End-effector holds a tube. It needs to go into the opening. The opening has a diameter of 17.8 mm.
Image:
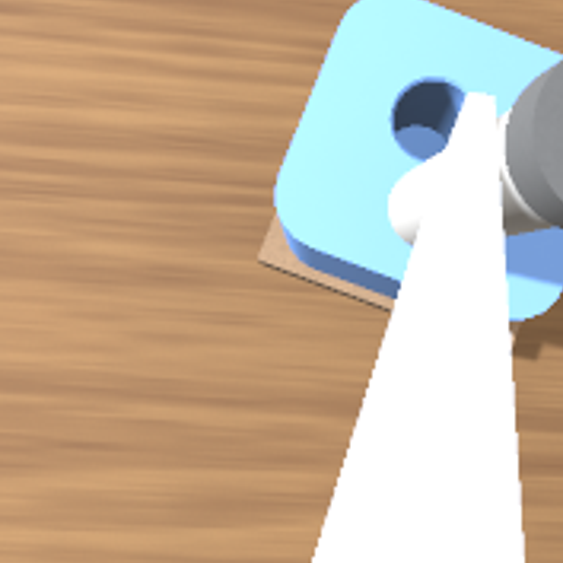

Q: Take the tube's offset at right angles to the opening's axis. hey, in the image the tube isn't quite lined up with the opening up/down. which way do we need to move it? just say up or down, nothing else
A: up
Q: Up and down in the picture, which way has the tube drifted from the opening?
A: Down
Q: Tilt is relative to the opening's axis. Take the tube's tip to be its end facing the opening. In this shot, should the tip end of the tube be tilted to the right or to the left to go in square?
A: It should be tilted to the right.
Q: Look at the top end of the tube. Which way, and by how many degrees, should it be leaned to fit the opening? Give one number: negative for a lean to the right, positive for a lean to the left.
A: +6°
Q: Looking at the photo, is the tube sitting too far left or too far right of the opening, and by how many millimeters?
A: Too far left, 2 mm
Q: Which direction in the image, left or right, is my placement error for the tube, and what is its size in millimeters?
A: Left, 2 mm
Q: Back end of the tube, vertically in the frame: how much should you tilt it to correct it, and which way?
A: 3°, up
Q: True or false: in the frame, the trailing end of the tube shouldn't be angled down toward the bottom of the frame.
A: True
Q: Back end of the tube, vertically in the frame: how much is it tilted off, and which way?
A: 3°, down
